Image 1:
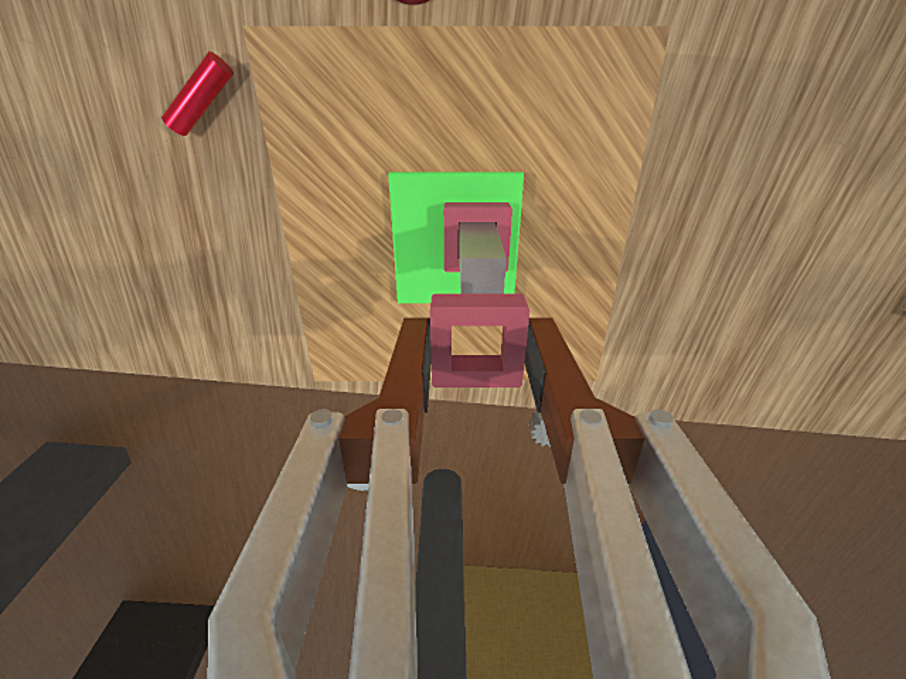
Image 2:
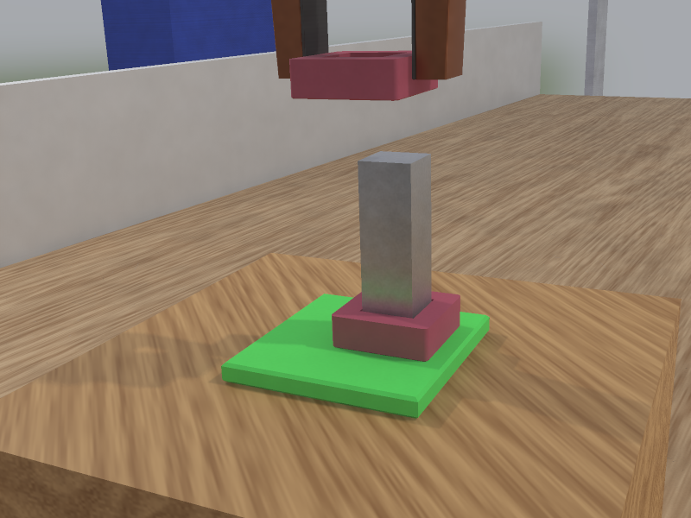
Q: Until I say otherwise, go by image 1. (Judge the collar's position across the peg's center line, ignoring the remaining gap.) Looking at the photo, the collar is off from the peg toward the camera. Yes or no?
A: No

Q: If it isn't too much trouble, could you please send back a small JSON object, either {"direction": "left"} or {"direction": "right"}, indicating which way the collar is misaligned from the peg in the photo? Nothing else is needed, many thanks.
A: {"direction": "left"}

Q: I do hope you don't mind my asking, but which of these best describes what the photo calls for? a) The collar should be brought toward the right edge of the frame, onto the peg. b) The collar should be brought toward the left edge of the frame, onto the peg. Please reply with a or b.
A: a
